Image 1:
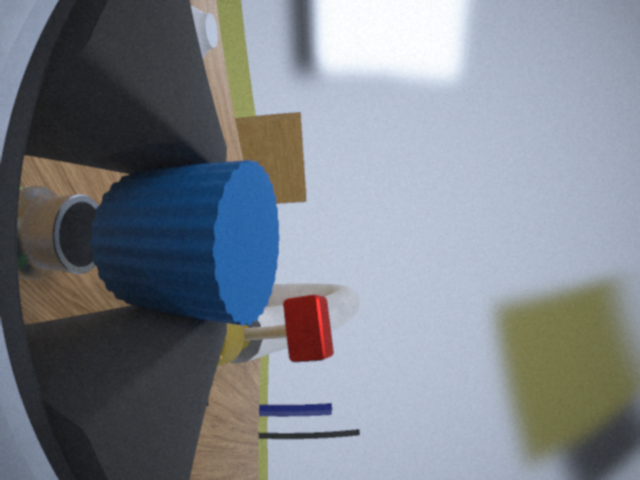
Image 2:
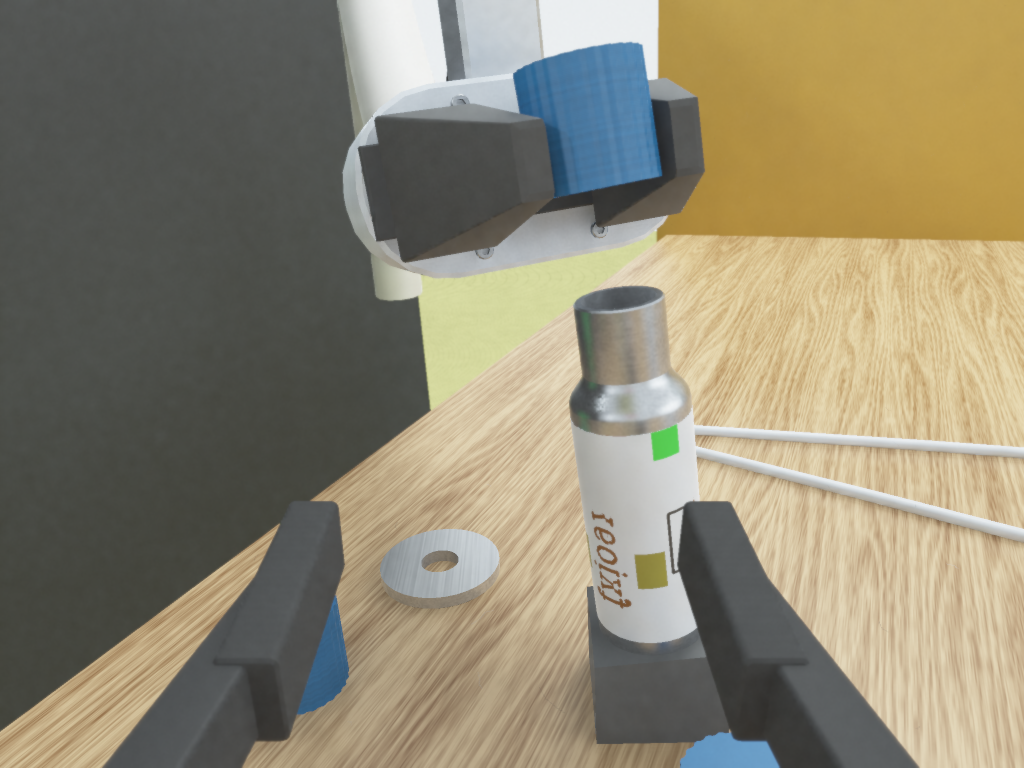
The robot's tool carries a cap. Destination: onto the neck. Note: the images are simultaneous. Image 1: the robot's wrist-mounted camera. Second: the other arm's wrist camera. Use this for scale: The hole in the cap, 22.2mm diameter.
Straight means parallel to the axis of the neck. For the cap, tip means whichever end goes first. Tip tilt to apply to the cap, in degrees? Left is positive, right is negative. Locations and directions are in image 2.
+3.3°
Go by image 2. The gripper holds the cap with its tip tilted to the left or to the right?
The tip is tilted to the right.
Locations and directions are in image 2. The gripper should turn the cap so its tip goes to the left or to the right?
So the tip goes to the left.
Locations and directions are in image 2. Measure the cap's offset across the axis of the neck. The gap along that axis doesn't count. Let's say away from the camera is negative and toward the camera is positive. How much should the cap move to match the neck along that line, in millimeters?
+3.0 mm
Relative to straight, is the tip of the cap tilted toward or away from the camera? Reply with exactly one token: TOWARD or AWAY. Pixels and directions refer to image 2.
TOWARD
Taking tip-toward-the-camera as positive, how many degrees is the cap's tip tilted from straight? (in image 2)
7.7 degrees
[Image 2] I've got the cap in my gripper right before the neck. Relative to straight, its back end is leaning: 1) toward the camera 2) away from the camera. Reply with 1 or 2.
2
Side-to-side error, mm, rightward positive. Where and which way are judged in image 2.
-1.8 mm
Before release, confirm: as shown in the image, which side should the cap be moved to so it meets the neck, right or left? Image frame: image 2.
Right
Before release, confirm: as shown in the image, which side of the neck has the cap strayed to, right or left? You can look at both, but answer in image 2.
Left
